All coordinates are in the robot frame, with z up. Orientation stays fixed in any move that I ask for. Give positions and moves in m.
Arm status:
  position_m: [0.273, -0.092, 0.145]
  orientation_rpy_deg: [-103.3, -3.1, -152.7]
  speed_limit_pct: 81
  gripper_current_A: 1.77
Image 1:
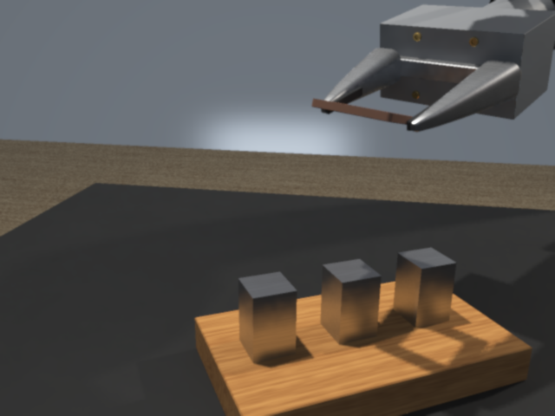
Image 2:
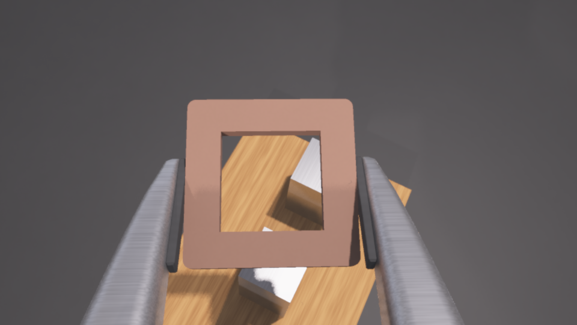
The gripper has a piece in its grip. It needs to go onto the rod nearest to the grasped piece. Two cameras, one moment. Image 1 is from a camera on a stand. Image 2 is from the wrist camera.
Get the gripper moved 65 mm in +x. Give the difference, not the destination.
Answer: [0.065, 0.000, 0.000]
